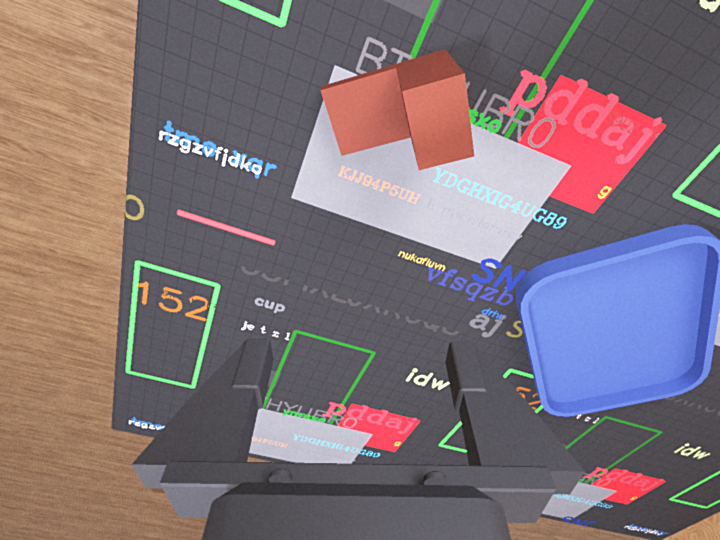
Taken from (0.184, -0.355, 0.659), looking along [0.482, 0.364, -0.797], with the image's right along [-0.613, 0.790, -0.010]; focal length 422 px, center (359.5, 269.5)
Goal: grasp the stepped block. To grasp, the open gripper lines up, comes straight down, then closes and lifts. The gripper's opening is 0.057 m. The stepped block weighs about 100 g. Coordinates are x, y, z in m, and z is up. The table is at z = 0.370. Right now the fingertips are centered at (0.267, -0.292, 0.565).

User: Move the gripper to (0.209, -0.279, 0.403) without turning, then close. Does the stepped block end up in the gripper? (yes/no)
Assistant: yes

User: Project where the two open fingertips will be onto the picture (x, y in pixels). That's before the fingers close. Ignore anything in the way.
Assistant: (392, 93) and (490, 95)

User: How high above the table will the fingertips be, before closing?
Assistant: 0.033 m

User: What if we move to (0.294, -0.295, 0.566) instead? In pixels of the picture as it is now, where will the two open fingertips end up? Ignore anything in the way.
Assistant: (223, 388) and (385, 390)

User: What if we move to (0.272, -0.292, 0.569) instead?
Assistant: (262, 366) and (437, 369)

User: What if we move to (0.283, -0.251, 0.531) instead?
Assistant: (345, 349) and (473, 351)

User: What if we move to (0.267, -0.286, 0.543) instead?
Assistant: (295, 311) and (447, 313)
